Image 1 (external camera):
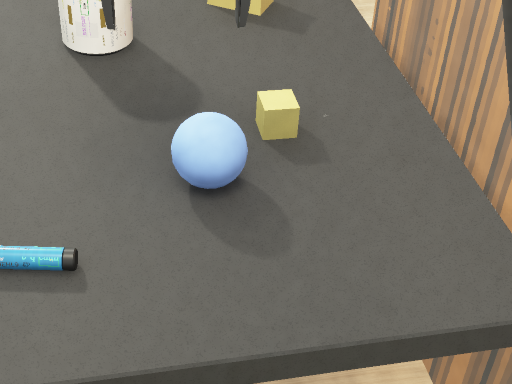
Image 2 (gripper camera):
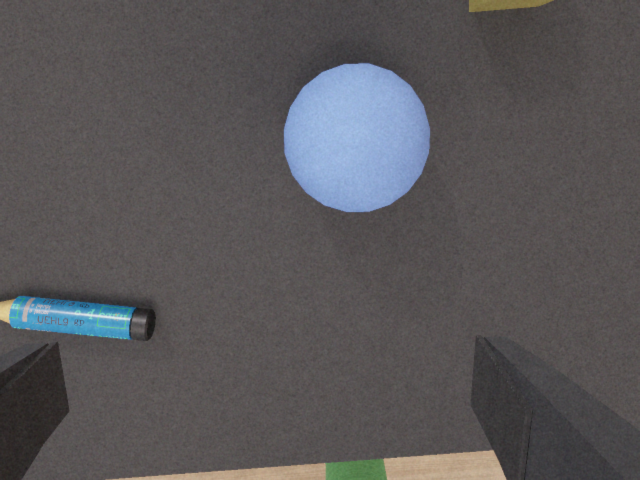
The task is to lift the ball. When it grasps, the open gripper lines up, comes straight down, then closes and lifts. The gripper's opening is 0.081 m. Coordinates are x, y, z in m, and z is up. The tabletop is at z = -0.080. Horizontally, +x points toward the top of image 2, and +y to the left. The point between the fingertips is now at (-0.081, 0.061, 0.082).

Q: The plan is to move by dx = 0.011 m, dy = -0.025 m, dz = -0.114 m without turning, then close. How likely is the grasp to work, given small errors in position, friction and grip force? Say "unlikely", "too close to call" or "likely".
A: unlikely

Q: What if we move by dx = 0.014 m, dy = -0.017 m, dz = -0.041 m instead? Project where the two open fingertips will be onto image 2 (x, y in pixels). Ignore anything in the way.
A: (192, 247) and (491, 243)
